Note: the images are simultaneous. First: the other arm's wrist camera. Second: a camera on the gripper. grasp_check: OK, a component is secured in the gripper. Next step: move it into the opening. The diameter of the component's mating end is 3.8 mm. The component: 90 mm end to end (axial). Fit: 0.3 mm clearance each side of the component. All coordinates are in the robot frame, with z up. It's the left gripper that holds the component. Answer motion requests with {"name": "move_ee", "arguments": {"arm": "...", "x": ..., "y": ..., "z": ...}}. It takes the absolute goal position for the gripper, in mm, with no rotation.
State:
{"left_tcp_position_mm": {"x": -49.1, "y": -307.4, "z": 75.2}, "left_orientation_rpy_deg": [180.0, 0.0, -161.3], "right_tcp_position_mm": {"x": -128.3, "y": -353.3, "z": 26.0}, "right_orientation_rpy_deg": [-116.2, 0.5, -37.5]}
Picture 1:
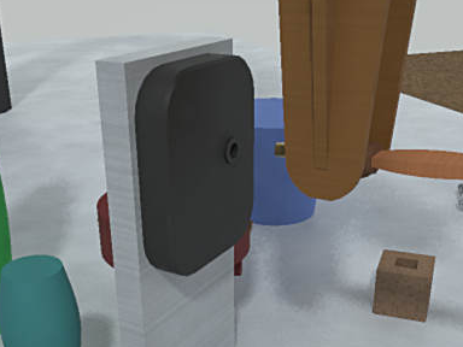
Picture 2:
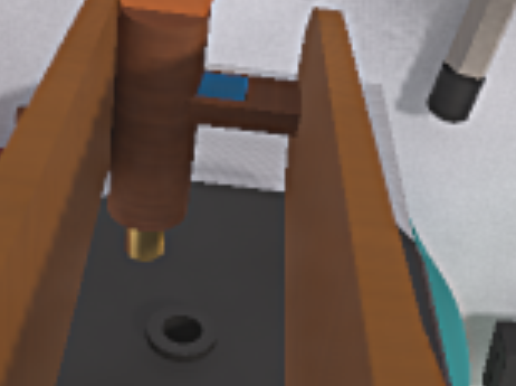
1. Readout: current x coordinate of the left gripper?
-49.1

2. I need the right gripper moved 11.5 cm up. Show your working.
Now at {"x": -128.3, "y": -353.3, "z": 26.0}
Move by {"x": 0.0, "y": 0.0, "z": 115.0}
x: -128.3 + 0.0 = -128.3
y: -353.3 + 0.0 = -353.3
z: 26.0 + 115.0 = 141.0
Answer: {"name": "move_ee", "arguments": {"arm": "right", "x": -128.3, "y": -353.3, "z": 141.0}}
